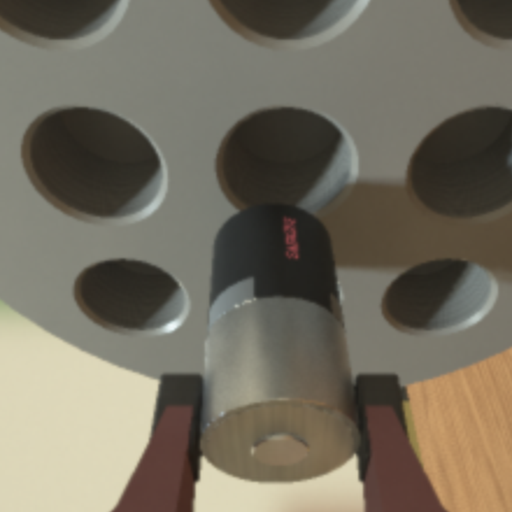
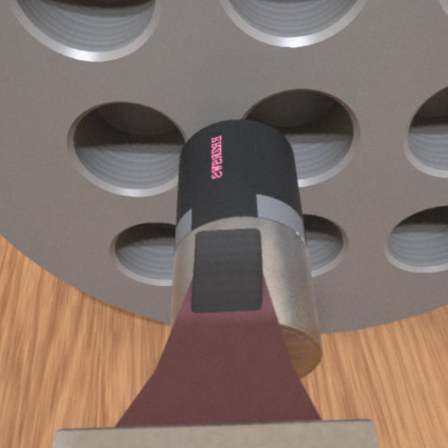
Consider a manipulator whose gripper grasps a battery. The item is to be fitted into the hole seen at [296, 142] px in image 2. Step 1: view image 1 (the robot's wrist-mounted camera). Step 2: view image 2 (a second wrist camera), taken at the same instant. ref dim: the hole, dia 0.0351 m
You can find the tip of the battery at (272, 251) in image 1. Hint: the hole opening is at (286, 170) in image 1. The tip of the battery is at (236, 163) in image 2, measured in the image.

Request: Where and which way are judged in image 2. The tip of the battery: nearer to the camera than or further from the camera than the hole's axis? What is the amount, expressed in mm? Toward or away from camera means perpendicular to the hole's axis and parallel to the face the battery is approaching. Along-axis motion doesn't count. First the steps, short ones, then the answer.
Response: Image 2: tip at (236, 163), hole at (296, 142)
Image 1: tip at (272, 251), hole at (286, 170)
Let g be the gap along the axis, d the offset away from image 2's camera, and s the offset to the right in image 2
s ≈ -17.9 mm
In image 2 it looks 3.8 mm out along the axis: 0.64 g + 0.76 d + 0.06 s = 3.8
In image 1 it looks -4.3 mm across the axis (right is positive): 1.0 d + 0.02 s = -4.3
Solving: g = 12.3 mm, d = -3.9 mm
=> nearer, 3.9 mm
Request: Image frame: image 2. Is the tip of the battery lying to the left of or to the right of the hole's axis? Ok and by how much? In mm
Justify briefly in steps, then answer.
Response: Tip at (236, 163), hole at (296, 142)
Gap along the axis ≈ 12.4 mm
Pushed straight in, it lands at (236, 136)
Its miss has a component of 59.1 px to the left
Scale that way ≈ 3.3 px/mm
Offset = 59.1 / 3.3 = 17.9 mm
=> left, 17.9 mm
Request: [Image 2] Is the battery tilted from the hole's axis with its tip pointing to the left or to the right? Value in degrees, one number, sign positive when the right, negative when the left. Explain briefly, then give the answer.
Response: Tip at (236, 163)
20 mm back along its center line: (239, 216)
If it were straight, that would be at (237, 214)
The difference has a component of 2.0 px to the right
At about 3.8 px/mm, that's 2.0 / 3.8 = 0.5 mm
Its rear end leans asin(0.5 / 20) = 1° that way, so its tip points to the left
=> -1
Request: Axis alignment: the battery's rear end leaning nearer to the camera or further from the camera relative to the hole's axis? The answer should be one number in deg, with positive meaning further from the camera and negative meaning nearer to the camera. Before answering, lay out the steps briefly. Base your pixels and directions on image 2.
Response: Tip at (236, 163)
20 mm back along its center line: (239, 216)
If it were straight, that would be at (237, 214)
The difference has a component of 1.8 px further from the camera
At about 2.6 px/mm, that's 1.8 / 2.6 = 0.7 mm
Its rear end leans asin(0.7 / 20) = 2° that way, so its tip points nearer to the camera
=> +2
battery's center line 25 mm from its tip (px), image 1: (275, 317)
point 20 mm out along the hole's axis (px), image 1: (287, 217)
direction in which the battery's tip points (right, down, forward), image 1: [-0.03, -0.72, 0.70]
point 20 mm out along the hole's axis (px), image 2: (301, 188)
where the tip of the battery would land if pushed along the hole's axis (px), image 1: (273, 222)
